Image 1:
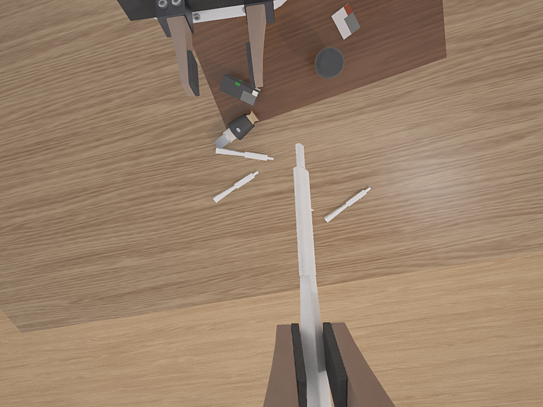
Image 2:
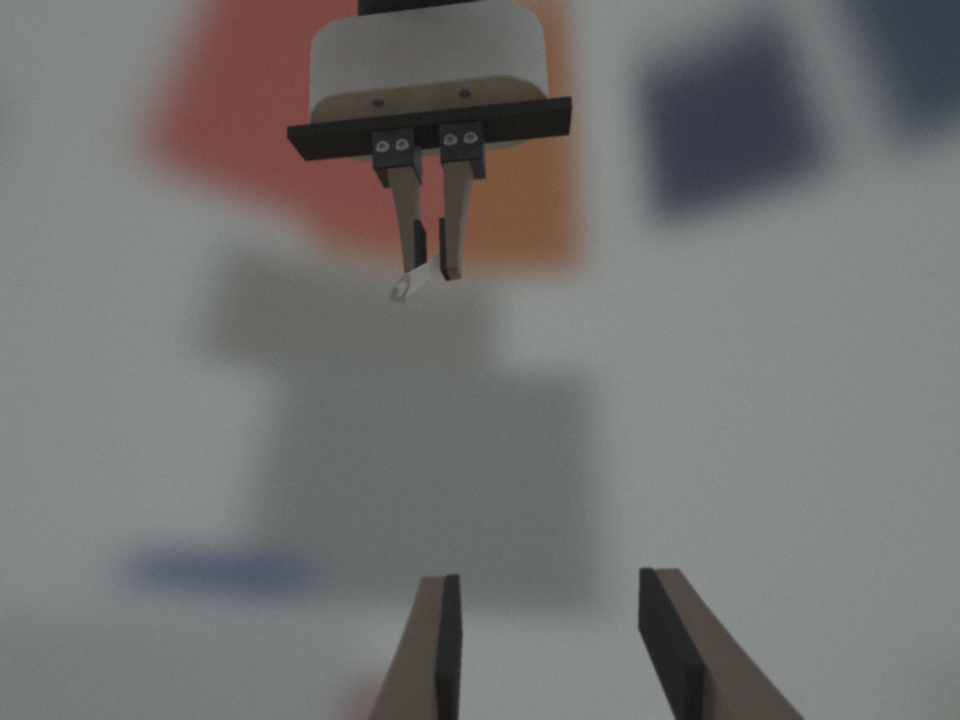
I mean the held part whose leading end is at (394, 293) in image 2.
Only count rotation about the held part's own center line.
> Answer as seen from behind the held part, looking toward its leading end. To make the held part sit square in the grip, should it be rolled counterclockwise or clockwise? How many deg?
clockwise, 31°
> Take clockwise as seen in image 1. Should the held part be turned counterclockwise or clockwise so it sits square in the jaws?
clockwise
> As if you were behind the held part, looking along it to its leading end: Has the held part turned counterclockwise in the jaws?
yes
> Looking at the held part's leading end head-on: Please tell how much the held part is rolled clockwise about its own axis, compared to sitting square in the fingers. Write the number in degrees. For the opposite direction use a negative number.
31
